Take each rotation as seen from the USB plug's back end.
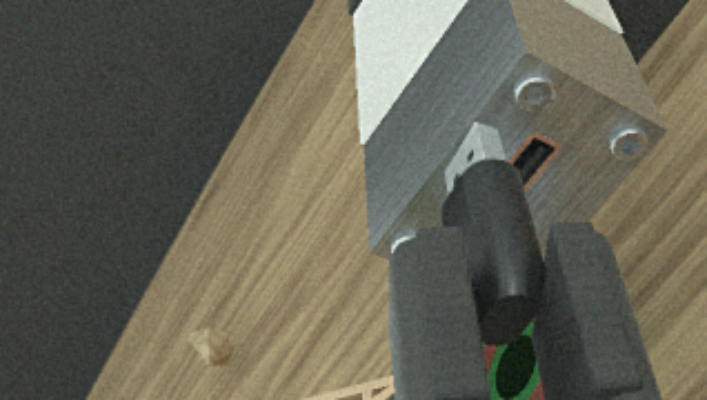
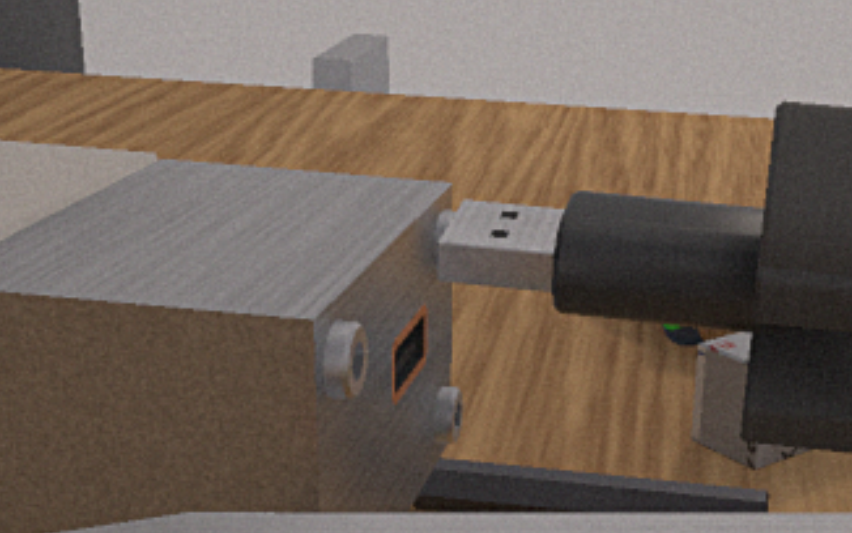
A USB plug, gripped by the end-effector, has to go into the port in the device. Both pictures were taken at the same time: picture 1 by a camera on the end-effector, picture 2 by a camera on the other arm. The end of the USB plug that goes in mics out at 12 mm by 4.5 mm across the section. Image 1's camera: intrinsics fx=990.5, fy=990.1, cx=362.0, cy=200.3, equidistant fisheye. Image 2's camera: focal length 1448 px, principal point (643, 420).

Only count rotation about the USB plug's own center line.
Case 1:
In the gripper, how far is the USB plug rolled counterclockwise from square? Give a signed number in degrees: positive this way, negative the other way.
-24
